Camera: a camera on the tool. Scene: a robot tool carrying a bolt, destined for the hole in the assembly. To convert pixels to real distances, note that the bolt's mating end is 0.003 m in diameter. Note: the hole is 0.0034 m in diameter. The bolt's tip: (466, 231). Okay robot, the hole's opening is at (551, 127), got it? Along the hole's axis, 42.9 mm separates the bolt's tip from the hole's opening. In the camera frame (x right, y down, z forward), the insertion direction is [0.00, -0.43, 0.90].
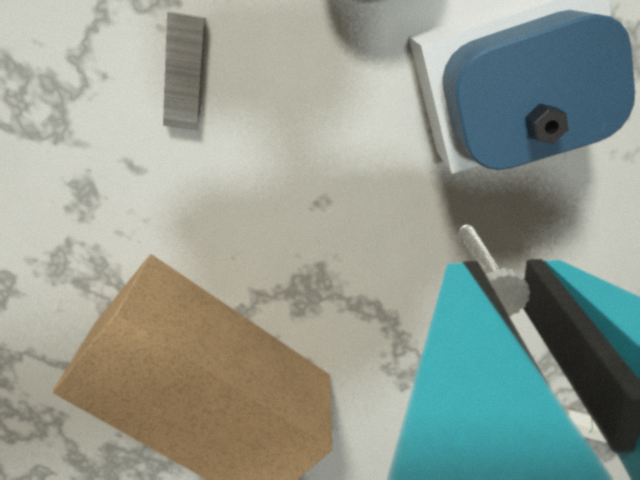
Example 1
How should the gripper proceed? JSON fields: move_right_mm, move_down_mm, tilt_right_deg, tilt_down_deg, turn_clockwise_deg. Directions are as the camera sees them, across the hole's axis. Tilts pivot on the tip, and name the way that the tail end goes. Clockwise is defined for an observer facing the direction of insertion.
{"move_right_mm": 30.3, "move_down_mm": -8.3, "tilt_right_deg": 0, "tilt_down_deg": 1, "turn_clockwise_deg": 0}
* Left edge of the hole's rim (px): (544, 127)
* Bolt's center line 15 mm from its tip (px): (489, 270)
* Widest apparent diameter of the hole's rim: 15 px
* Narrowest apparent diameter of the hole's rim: 13 px
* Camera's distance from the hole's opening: 15.2 cm
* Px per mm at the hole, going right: 4.1
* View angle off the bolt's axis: 28 deg
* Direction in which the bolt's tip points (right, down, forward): [0.00, -0.42, 0.91]
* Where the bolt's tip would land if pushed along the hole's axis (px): (425, 160)
